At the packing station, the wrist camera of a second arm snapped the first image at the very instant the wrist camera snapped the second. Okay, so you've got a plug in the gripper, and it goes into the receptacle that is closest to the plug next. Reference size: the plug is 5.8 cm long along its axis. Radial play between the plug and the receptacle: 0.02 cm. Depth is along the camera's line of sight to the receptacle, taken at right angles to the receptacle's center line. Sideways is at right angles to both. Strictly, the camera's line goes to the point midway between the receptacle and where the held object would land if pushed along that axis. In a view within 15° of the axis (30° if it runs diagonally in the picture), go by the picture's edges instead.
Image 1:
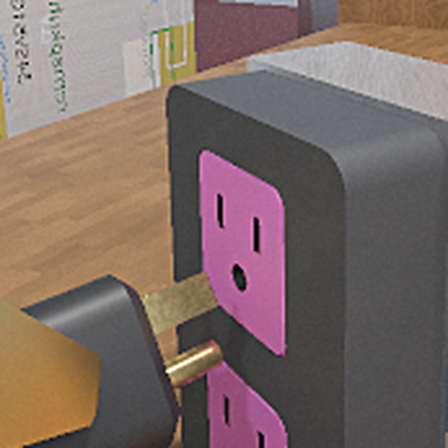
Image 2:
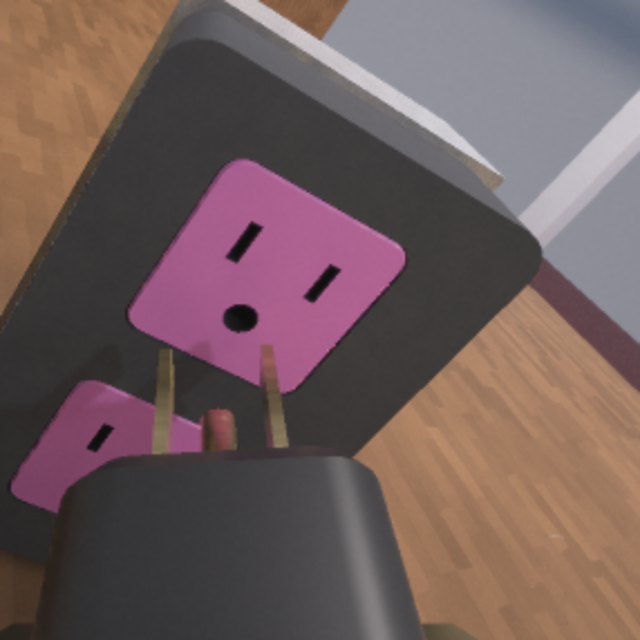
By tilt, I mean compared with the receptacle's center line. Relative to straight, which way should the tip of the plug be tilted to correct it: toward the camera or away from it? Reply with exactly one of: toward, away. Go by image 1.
toward

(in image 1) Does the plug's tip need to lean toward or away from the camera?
It needs to lean toward the camera.

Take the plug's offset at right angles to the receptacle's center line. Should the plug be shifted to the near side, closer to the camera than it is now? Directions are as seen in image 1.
Yes

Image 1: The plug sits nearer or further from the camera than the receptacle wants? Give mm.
Further, 6 mm.

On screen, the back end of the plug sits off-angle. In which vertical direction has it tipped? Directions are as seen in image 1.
Down

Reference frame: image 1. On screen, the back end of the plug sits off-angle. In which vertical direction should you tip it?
Up

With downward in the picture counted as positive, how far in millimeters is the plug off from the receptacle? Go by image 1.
+10 mm

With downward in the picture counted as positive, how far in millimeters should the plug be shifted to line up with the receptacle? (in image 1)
-10 mm

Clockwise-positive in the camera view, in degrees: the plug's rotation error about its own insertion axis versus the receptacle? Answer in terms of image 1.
-31.8°

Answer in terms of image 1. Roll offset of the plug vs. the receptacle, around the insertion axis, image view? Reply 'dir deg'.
ccw 31.8
